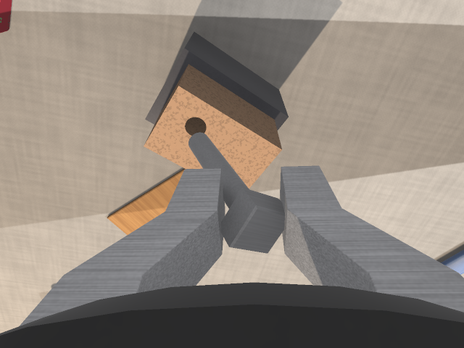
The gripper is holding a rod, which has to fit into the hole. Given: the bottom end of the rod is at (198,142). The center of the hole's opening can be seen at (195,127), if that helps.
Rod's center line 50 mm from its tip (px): (262,231)
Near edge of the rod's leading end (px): (200,132)
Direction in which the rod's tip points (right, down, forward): [-0.39, -0.51, 0.77]
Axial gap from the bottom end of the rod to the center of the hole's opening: 11.0 mm
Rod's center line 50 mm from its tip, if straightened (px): (178,242)
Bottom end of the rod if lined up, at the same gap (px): (192,140)
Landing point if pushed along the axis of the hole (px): (201,129)
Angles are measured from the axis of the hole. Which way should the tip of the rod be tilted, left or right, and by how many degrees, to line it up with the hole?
Right, 22 degrees
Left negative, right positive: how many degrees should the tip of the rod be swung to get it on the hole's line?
22°
